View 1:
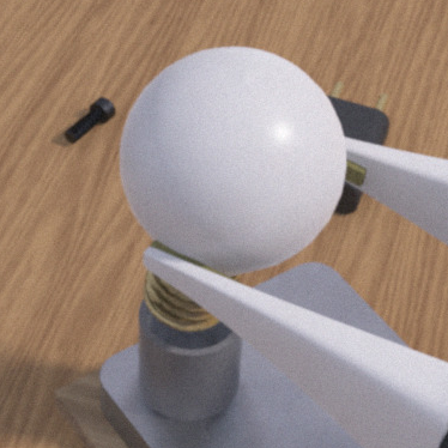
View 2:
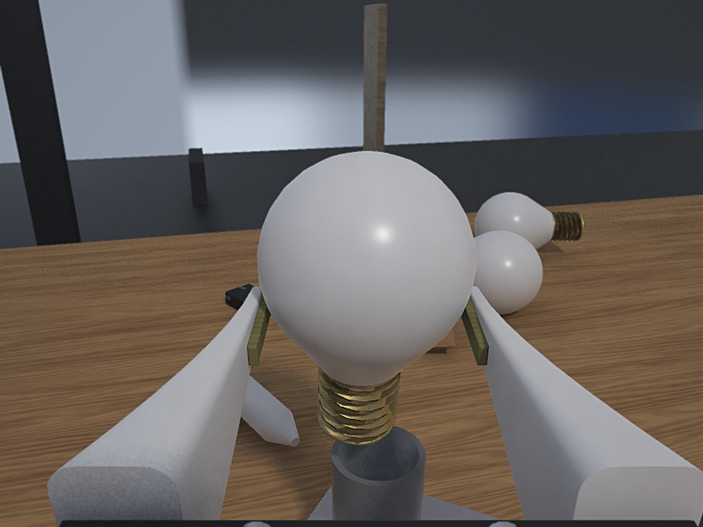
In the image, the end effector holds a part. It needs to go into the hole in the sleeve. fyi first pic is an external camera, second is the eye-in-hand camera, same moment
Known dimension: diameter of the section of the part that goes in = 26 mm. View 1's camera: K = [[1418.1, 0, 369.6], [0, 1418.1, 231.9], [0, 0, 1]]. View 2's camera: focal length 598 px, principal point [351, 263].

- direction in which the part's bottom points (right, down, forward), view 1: [-0.30, 0.63, 0.72]
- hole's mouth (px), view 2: [378, 452]
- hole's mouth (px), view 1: [192, 314]
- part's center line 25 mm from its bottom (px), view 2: [360, 358]
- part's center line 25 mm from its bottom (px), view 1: [204, 243]
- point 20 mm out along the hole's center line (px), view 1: [194, 269]
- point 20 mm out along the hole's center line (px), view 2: [379, 402]
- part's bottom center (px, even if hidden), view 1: [185, 297]
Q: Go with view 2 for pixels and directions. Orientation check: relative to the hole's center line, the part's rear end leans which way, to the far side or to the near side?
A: near side
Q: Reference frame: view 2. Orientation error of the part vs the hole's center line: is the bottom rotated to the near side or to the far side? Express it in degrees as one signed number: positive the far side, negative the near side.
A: 11
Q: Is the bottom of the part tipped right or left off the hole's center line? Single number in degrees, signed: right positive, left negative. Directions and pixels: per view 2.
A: -3
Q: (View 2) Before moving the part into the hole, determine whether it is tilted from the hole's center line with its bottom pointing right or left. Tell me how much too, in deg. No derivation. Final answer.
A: 3° left
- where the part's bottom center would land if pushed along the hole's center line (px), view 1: [184, 333]
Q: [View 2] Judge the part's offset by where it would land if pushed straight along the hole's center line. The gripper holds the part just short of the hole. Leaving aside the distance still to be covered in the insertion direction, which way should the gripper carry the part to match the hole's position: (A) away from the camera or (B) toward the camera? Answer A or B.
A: A
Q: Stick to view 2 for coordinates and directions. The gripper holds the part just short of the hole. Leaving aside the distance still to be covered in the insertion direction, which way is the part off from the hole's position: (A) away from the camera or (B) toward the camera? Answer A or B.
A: B
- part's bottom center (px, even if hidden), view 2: [356, 416]
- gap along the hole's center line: 16.0 mm
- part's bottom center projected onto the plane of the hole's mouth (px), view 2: [356, 456]
